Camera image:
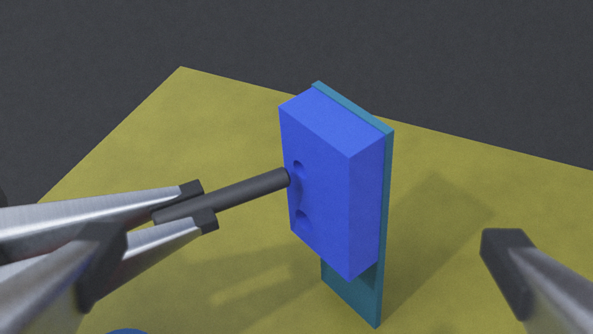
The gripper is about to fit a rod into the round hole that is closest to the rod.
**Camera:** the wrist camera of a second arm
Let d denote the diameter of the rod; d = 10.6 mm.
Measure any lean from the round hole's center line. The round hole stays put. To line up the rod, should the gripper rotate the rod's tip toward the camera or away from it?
Rotate the tip 10° away from the camera.

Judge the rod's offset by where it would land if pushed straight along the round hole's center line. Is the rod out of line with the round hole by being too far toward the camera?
No

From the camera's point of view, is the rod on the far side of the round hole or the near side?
The far side

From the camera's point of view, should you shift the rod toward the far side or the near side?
The near side

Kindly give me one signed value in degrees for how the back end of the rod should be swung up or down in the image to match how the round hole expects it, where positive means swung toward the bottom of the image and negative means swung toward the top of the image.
+12°
